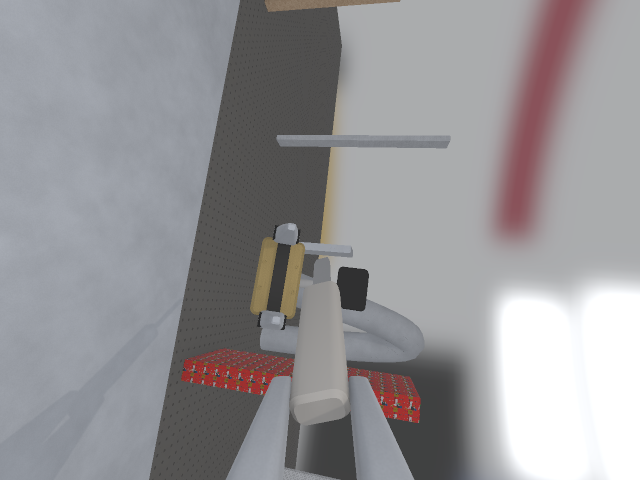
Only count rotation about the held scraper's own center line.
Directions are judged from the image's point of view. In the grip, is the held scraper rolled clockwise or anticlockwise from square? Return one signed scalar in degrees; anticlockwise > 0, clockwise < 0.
16
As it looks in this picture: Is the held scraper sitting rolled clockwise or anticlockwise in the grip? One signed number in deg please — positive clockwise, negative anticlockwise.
-16
